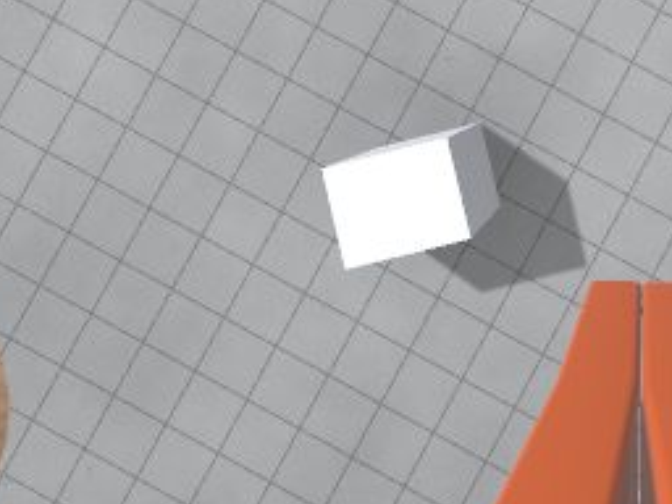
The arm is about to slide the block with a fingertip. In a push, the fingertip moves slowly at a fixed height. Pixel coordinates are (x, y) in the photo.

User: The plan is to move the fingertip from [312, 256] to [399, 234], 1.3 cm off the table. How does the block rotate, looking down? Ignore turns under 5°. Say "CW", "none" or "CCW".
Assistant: CCW
